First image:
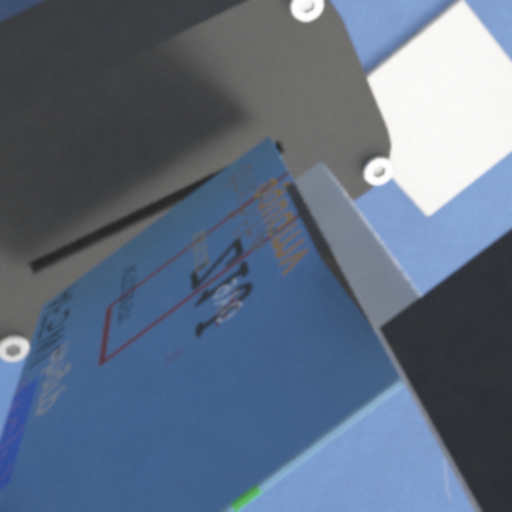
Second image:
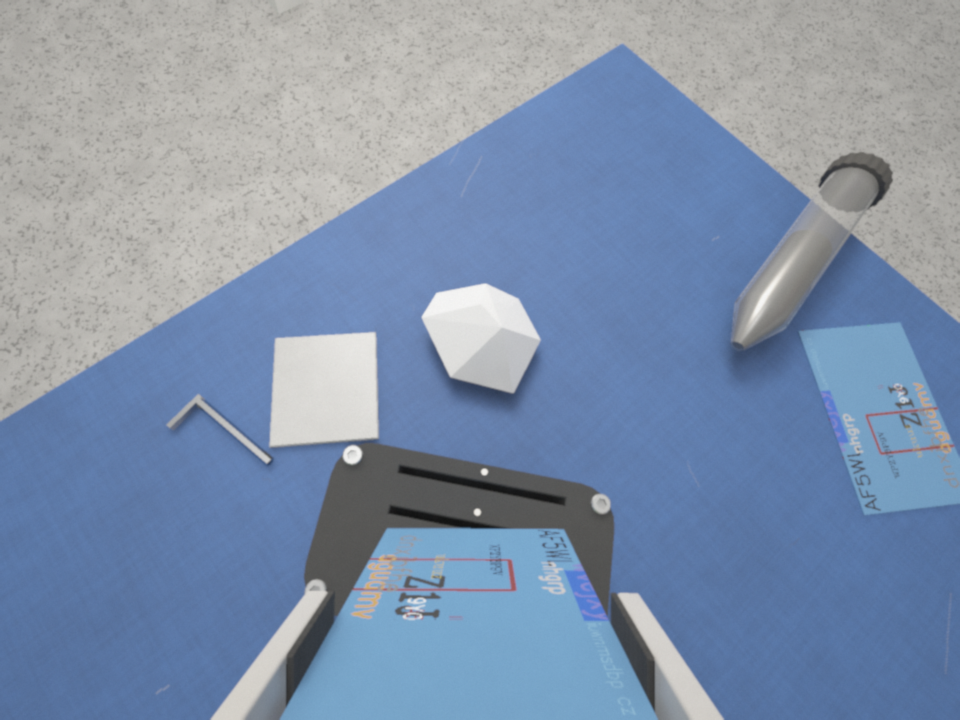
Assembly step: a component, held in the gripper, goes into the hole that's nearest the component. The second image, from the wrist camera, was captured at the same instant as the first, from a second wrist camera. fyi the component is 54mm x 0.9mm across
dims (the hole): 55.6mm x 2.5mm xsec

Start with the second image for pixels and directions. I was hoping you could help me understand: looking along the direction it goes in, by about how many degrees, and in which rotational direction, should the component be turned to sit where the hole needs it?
11° clockwise
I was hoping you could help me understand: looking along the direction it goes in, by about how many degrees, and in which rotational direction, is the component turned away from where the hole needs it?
11° counterclockwise
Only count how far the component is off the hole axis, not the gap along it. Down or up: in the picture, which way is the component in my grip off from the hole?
down
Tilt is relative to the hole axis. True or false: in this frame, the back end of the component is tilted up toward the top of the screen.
False
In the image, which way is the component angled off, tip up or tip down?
Tip up
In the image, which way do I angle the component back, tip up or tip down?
Tip down
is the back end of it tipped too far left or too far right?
left
